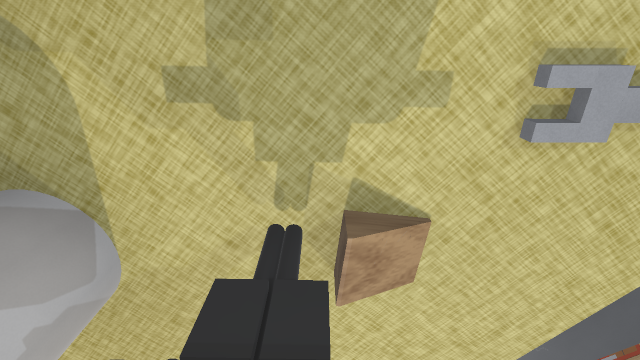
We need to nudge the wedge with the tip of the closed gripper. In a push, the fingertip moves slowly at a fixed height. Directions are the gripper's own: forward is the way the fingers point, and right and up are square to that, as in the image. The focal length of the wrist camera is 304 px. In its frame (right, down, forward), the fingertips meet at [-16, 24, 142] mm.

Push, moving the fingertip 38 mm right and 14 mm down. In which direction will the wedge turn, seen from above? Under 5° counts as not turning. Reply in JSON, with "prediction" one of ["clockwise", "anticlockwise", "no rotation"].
{"prediction": "no rotation"}

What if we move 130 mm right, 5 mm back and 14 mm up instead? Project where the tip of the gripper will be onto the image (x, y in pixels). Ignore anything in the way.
[582, 216]

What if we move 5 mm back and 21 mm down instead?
[285, 276]

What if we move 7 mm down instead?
[285, 245]

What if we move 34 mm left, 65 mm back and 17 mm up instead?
[118, 319]
